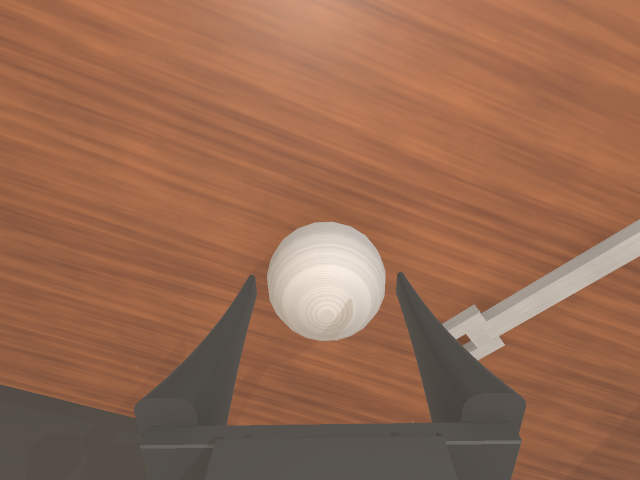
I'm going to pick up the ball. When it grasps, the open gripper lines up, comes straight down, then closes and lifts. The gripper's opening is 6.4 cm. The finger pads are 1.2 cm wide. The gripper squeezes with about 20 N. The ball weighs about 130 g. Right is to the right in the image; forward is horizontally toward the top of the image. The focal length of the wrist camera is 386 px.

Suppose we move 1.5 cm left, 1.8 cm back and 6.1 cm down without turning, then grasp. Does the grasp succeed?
No

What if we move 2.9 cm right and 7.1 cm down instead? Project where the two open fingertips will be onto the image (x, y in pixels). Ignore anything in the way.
(320, 226) and (423, 223)

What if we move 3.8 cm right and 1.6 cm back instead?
(339, 314) and (475, 312)

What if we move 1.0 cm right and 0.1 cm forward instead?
(277, 282) and (418, 280)

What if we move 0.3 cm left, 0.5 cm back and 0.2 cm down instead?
(252, 291) and (389, 289)

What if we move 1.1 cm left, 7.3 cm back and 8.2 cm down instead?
(264, 312) and (352, 310)

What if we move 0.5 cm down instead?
(257, 279) and (394, 276)

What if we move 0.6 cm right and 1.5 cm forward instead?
(267, 256) and (413, 253)

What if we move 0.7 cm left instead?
(240, 285) and (380, 282)
